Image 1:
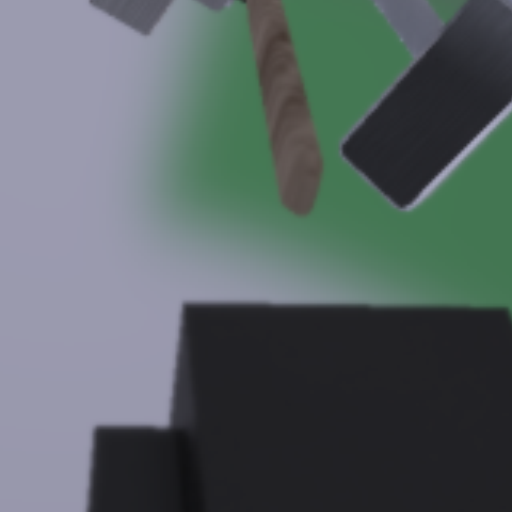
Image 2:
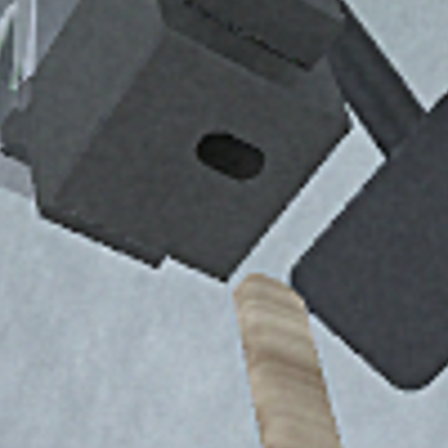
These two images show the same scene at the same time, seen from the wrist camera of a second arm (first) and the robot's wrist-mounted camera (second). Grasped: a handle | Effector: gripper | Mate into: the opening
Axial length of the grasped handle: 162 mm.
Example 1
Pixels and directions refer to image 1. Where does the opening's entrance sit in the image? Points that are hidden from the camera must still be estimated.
[357, 385]

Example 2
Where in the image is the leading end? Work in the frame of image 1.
[305, 198]

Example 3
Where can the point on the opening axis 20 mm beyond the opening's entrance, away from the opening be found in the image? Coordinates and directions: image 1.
[321, 251]

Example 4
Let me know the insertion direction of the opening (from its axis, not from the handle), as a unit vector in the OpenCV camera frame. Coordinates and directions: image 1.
[-0.01, 0.58, -0.81]

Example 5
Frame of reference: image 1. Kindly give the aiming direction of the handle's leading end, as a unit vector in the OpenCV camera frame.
[-0.08, 0.47, -0.88]

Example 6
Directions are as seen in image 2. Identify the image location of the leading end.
[265, 285]

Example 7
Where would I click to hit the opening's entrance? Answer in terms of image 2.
[230, 156]

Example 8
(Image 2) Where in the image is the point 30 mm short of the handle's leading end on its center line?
[297, 423]

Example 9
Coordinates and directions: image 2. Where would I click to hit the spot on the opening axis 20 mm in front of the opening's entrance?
[254, 238]

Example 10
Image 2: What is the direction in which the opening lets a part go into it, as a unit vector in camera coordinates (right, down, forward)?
[-0.07, -0.67, 0.74]

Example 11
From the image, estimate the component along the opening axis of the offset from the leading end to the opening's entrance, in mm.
30.0 mm

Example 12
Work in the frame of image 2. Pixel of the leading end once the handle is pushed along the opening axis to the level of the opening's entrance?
[228, 156]

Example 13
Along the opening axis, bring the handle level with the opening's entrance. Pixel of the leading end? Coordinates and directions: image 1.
[355, 387]

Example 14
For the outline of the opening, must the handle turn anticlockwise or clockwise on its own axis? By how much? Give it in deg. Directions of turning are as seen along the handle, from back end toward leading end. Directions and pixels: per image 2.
Clockwise, 7.8°

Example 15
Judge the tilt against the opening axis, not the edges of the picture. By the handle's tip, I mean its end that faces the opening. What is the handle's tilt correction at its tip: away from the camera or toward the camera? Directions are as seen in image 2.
The tip needs 8.2° toward the camera.

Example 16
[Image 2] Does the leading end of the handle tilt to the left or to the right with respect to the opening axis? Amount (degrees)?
Right, 1.6°

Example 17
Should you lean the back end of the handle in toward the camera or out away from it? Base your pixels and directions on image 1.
toward

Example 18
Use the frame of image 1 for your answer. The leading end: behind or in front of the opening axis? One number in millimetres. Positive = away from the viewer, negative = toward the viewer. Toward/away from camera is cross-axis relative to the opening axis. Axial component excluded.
0.2

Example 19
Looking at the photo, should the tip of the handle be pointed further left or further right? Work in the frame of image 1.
It should be pointed further right.

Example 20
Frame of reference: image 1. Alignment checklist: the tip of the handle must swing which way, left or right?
right
